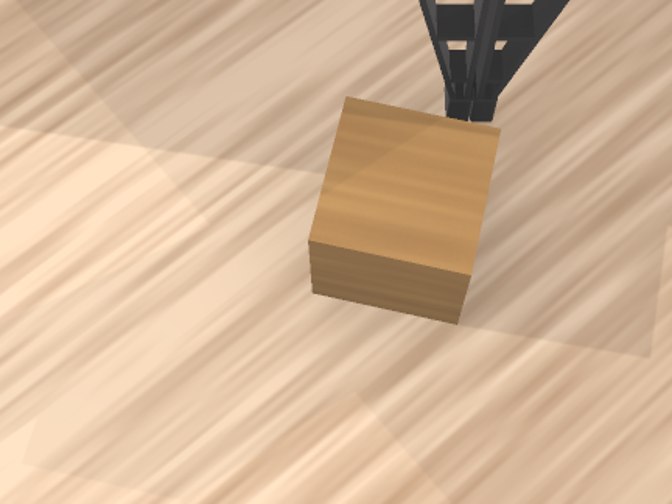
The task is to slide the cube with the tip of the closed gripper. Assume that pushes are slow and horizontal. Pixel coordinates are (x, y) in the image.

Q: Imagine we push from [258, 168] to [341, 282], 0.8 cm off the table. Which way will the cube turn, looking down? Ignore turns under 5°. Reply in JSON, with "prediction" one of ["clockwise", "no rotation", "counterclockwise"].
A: {"prediction": "counterclockwise"}
